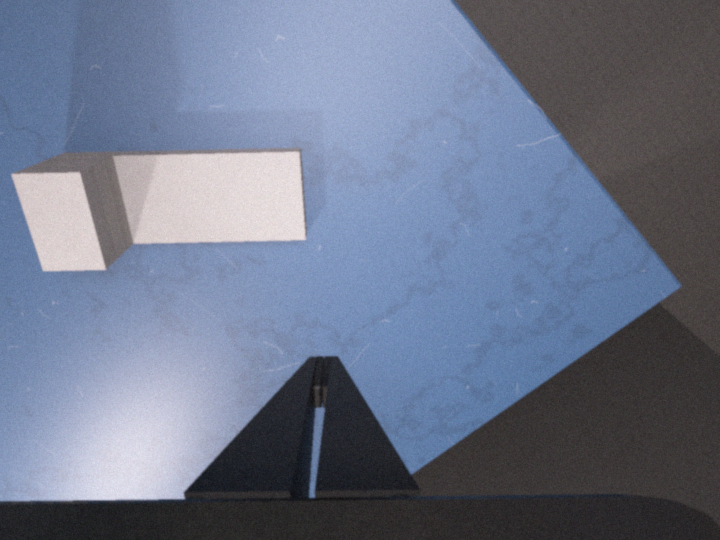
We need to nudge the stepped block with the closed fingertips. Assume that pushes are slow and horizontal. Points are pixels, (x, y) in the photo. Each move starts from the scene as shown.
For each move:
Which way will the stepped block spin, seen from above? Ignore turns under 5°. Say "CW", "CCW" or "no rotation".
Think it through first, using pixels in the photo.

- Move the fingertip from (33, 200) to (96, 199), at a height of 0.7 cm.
Center of mass: (142, 203)
The line of the push goes through the center of mass.
That leaves almost no lever to turn it.
Answer: no rotation

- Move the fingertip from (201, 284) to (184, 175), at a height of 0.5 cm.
Center of mass: (142, 203)
Looking along the push, its line passes 2.2 cm right of the center of mass.
Pushing on the right turns it counterclockwise.
Answer: CCW
